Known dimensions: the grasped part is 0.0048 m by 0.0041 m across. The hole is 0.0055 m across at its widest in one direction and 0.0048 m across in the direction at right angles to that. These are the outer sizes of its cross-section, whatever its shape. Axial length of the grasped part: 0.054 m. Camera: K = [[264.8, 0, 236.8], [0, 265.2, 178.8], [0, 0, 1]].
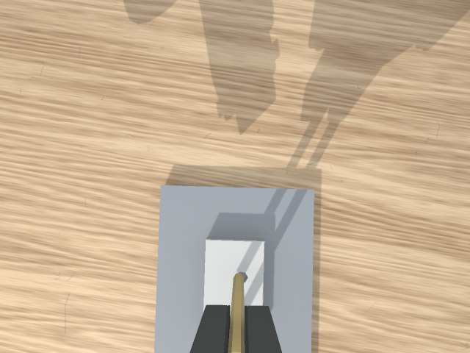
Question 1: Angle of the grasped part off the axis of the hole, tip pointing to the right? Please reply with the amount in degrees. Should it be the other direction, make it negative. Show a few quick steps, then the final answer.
Tip at (238, 277)
30 mm back along its center line: (237, 312)
If it were straight, that would be at (237, 306)
The difference has a component of 0.1 px to the right
At about 2.88 px/mm, that's 0.1 / 2.88 = 0.0 mm
Its tail end leans asin(0.0 / 30) = 0° that way
Answer: 0
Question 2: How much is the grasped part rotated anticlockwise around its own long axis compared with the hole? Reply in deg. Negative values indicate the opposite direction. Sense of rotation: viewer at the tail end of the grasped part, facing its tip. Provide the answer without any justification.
1
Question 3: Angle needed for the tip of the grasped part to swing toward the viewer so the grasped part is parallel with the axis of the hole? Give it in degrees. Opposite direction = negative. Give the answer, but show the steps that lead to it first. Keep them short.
Tip at (238, 277)
30 mm back along its center line: (237, 312)
If it were straight, that would be at (237, 306)
The difference has a component of 5.6 px away from the viewer
At about 2.93 px/mm, that's 5.6 / 2.93 = 1.9 mm
Its tail end leans asin(1.9 / 30) = 4° that way, so its tip points toward the viewer
Answer: -4
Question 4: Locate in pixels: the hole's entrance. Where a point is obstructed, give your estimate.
(242, 277)
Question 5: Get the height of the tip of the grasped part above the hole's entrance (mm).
1.6 mm
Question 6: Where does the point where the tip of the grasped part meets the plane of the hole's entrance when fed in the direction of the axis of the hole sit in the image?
(238, 276)
